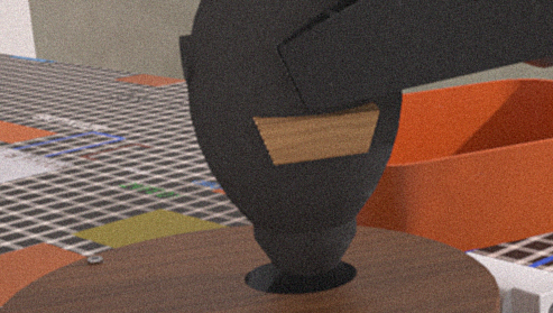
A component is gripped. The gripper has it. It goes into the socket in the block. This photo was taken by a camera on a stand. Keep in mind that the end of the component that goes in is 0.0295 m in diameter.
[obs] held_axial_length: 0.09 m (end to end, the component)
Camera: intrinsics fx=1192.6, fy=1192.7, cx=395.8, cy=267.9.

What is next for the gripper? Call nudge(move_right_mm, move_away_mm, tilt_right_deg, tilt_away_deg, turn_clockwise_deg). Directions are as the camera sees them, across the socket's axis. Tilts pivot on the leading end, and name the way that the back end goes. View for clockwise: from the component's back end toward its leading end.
nudge(-2.1, 1.0, 0, 10, 0)
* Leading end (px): [307, 258]
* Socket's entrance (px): [300, 275]
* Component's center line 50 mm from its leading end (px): [296, 95]
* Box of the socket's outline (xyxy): [244, 257, 357, 294]
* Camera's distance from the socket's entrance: 34.9 cm
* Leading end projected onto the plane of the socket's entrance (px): [308, 275]
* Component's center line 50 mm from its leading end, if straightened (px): [295, 87]
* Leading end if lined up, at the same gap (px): [299, 258]
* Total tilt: 10.2 degrees
